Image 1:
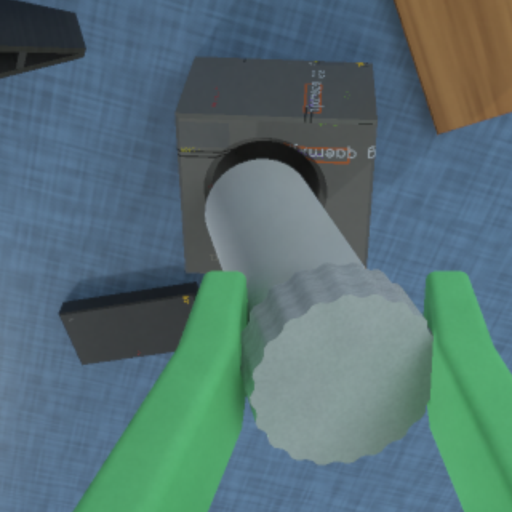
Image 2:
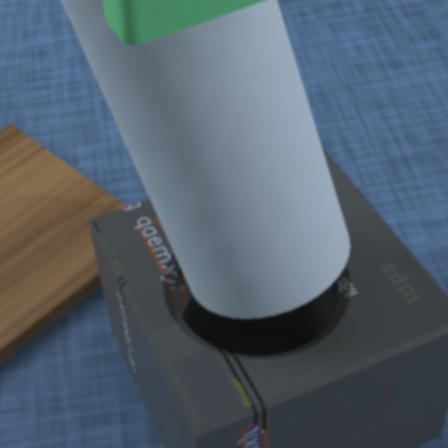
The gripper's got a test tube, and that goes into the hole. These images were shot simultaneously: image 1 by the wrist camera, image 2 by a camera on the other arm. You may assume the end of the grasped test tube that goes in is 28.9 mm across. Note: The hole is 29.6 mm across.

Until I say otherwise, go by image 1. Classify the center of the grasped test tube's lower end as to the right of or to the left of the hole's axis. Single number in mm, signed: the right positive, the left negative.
-1.3
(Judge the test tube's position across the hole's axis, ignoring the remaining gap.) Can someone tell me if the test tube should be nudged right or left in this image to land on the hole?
It should be nudged right.
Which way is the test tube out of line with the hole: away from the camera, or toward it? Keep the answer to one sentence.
It is out of line away from the camera.
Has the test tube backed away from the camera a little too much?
Yes
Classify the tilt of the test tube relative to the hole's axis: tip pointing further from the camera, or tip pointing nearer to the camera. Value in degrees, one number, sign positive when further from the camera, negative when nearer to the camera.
12
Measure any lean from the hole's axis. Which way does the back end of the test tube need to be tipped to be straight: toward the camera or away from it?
The back end needs to be tipped away from the camera.
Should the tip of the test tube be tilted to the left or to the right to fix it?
The tip should be tilted to the right.
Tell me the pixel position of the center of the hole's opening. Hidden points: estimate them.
(265, 192)
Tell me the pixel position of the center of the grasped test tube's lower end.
(258, 209)
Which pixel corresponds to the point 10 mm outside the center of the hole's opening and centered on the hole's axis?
(263, 211)
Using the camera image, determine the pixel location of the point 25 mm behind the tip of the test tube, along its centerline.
(278, 247)
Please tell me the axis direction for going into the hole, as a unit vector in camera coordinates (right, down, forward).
[0.00, -0.54, 0.84]
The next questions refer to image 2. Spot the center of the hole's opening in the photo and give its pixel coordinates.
(255, 281)
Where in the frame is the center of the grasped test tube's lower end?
(268, 262)
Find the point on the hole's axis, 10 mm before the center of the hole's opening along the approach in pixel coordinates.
(254, 244)
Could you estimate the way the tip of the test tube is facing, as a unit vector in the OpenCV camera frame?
[0.36, 0.78, 0.52]
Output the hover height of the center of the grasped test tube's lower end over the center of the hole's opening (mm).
5.8
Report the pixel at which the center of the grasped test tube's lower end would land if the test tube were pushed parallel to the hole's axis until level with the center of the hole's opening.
(268, 283)
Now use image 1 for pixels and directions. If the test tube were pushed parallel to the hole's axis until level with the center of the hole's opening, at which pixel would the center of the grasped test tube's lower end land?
(260, 197)
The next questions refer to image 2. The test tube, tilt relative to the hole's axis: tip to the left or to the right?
Right
